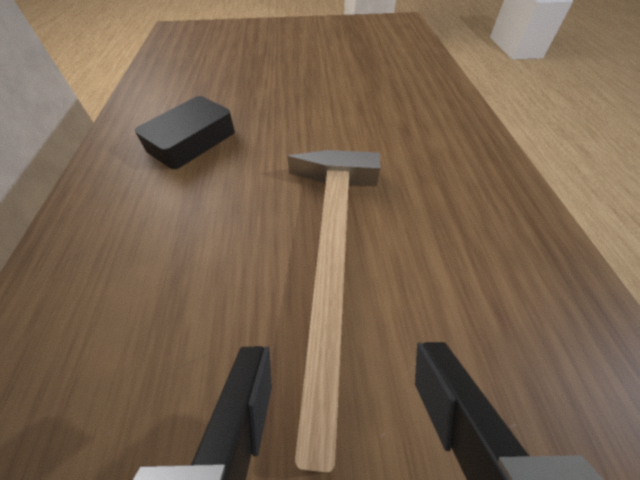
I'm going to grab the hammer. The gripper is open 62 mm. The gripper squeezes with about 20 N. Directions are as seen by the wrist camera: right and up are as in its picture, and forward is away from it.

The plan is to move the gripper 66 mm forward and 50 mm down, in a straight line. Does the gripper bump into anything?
Yes

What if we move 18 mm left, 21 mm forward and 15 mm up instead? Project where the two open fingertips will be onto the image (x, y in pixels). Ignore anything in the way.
(241, 320) and (367, 317)

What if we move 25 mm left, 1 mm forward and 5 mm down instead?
(212, 378) and (356, 374)

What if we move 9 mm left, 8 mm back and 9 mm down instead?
(246, 398) and (400, 394)

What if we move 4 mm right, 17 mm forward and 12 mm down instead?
(283, 377) and (412, 374)

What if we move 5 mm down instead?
(270, 379) and (415, 375)

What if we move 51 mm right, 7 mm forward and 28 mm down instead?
(387, 423) and (524, 419)

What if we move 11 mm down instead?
(270, 393) and (415, 389)
